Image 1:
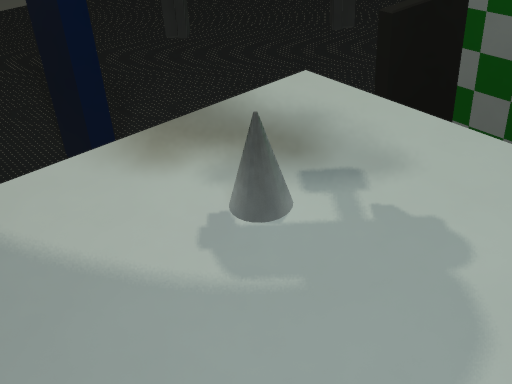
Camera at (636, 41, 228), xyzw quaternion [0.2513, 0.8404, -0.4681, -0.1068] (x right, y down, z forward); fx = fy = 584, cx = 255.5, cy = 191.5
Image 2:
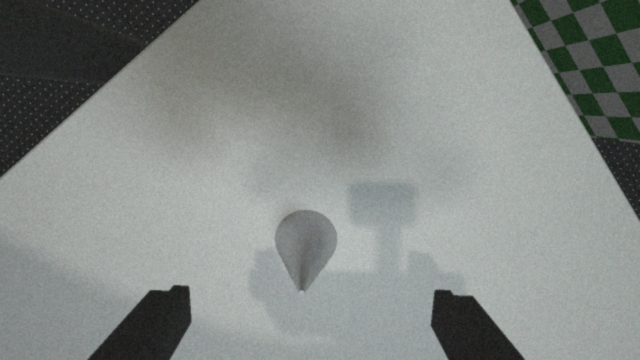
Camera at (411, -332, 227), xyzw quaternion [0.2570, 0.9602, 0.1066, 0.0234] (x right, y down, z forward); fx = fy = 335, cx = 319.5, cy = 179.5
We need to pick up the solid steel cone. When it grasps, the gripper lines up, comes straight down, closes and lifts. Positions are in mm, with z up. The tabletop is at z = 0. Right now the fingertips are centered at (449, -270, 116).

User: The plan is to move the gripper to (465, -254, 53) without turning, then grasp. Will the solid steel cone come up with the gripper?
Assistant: Yes.

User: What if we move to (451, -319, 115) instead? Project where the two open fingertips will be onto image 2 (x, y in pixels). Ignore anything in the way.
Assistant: (106, 196) and (364, 202)
